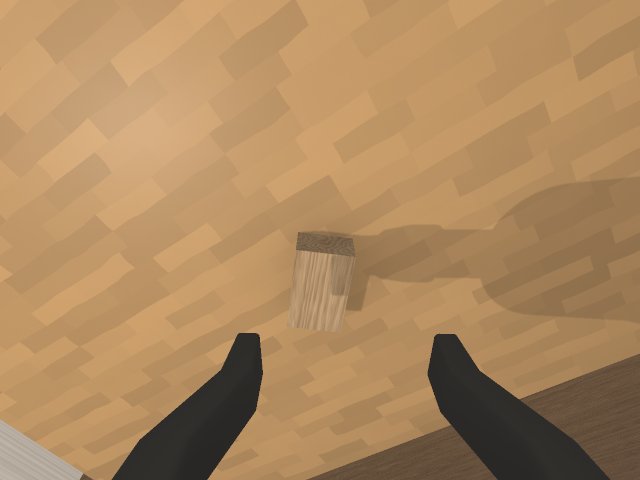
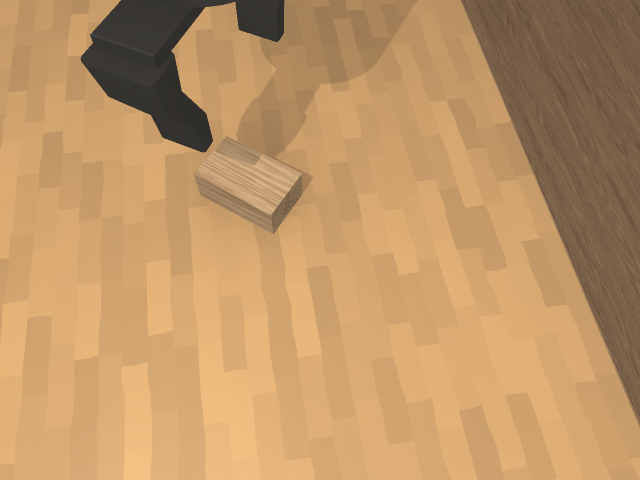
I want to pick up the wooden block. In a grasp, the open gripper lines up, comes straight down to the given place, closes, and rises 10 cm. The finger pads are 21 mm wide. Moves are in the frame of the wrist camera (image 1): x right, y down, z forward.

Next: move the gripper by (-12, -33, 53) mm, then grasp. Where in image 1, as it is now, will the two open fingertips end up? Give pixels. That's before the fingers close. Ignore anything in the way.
(254, 258) and (375, 259)

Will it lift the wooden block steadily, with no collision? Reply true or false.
true

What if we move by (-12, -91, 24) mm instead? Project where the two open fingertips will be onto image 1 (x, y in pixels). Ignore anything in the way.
(242, 129) and (386, 129)

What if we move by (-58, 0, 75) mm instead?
(183, 313) and (291, 314)

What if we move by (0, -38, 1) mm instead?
(261, 253) and (430, 254)

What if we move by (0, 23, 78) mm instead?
(282, 352) and (389, 352)
